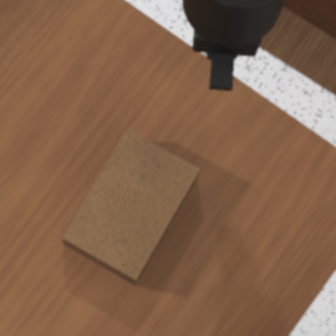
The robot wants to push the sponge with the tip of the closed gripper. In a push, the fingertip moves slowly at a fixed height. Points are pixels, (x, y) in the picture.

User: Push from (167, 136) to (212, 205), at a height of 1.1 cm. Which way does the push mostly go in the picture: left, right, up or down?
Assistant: down

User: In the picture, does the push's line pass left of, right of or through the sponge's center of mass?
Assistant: Right of it

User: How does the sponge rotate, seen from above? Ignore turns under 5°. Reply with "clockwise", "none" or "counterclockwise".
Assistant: clockwise
